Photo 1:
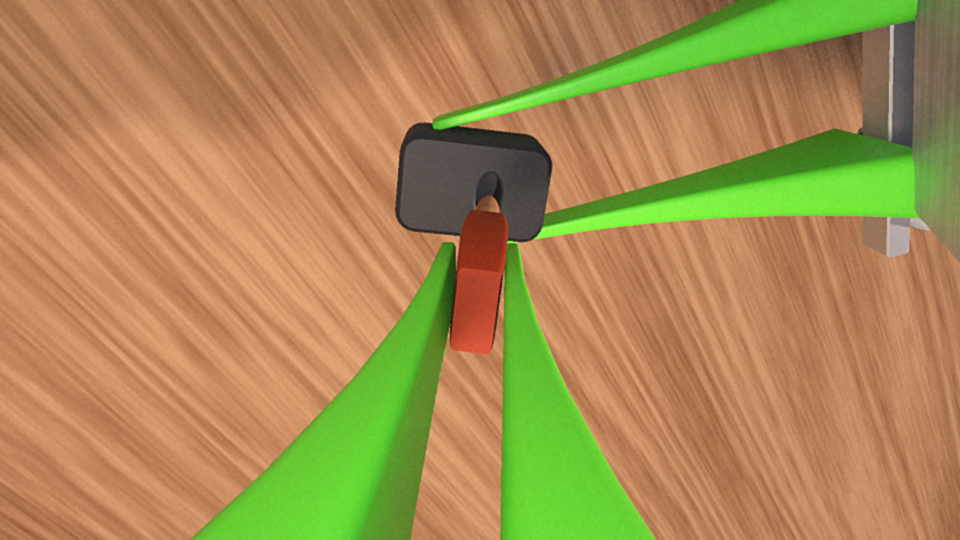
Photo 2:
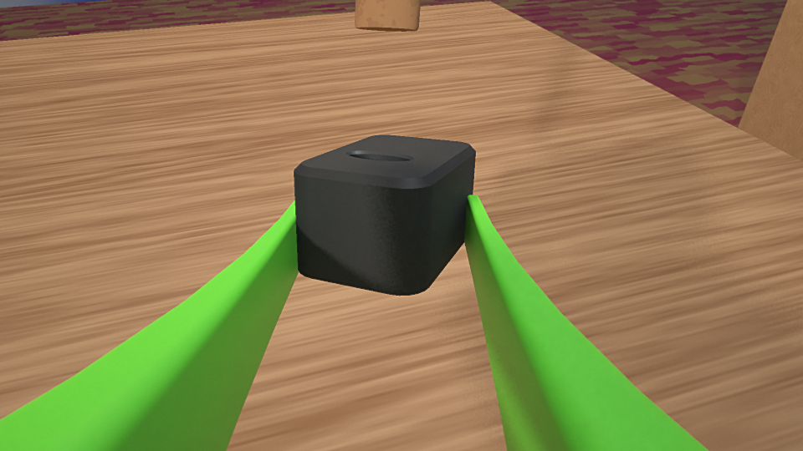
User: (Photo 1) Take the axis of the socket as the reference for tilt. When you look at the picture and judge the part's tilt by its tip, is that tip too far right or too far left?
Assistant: The tip is too far right.
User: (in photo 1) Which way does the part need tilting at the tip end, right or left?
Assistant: Left
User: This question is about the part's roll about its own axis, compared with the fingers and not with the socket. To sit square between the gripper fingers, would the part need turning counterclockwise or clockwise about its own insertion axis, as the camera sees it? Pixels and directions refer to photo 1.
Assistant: Counterclockwise
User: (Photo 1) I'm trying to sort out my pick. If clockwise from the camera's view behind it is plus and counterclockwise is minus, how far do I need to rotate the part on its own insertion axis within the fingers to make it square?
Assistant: -6°
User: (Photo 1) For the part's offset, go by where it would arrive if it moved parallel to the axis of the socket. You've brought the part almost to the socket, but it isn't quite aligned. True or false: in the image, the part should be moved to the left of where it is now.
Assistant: False
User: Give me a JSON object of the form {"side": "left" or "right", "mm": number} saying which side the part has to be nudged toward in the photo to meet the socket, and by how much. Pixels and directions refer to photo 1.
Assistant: {"side": "right", "mm": 1.7}
